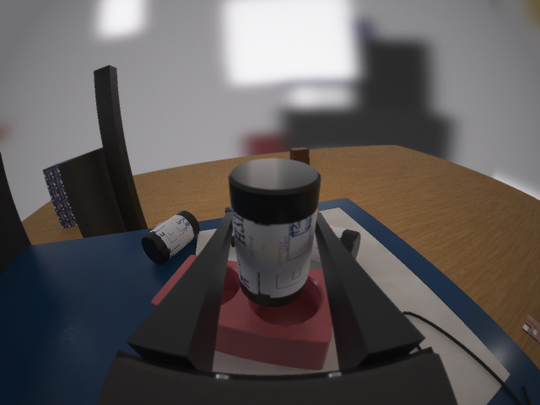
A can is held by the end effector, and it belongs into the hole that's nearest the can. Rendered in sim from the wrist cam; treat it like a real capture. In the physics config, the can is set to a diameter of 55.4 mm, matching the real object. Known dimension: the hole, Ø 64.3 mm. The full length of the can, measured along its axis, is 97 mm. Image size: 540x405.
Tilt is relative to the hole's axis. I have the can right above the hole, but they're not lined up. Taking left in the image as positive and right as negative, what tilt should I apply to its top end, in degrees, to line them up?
4°
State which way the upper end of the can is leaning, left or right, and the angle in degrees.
Right, 4 degrees
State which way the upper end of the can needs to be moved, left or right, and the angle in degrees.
Left, 4 degrees
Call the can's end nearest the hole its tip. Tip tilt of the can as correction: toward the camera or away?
As correction, the tip should be tilted 5° toward the camera.
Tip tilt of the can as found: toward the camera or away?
As found, the tip is tilted 5° away from the camera.
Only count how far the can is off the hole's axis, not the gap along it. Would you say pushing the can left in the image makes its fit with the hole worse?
Yes
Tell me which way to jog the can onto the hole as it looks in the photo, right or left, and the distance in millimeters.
Right, 10.4 millimeters
